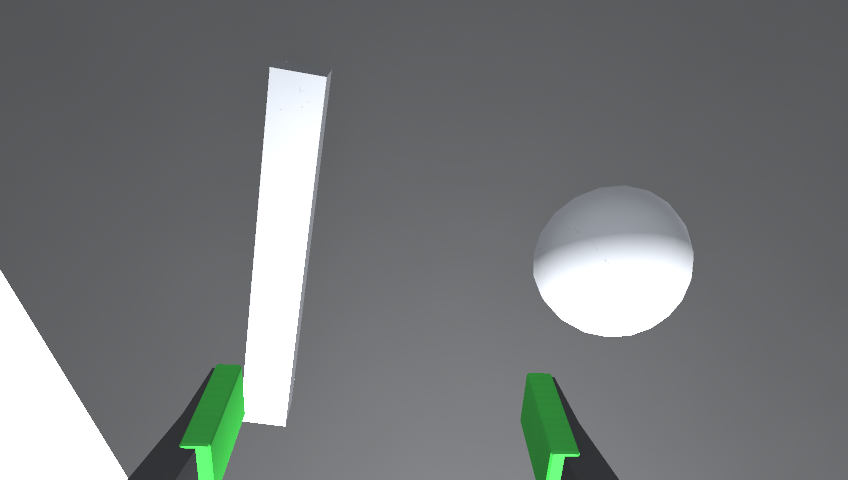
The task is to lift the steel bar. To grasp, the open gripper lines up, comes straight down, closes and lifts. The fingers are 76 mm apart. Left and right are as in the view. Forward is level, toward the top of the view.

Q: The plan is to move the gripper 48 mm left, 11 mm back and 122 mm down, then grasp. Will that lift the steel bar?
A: Yes

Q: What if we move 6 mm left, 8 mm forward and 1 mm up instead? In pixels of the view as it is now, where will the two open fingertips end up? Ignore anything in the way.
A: (217, 366) and (504, 374)

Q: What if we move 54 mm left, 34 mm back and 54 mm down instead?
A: (138, 379) and (347, 385)

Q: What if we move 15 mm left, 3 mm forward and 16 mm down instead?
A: (203, 347) and (465, 355)
